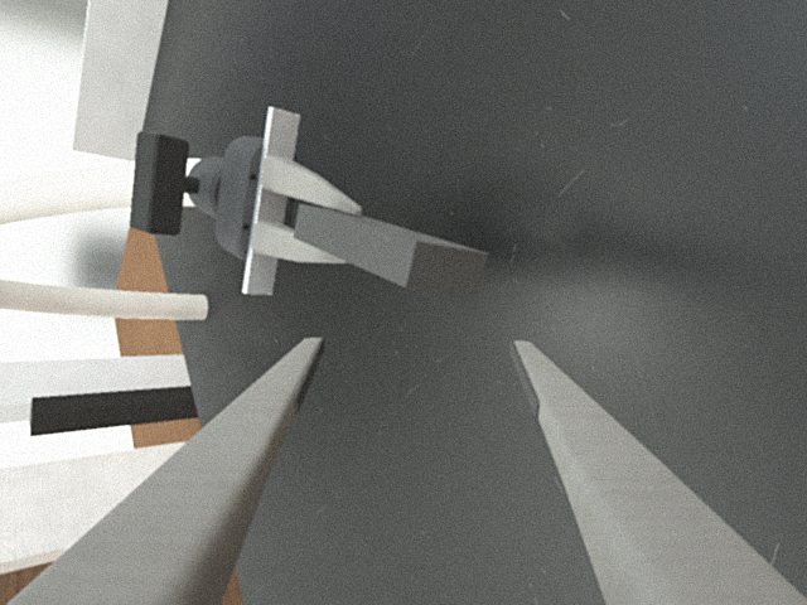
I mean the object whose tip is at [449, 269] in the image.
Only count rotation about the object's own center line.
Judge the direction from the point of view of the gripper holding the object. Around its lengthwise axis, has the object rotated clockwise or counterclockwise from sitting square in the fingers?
Counterclockwise
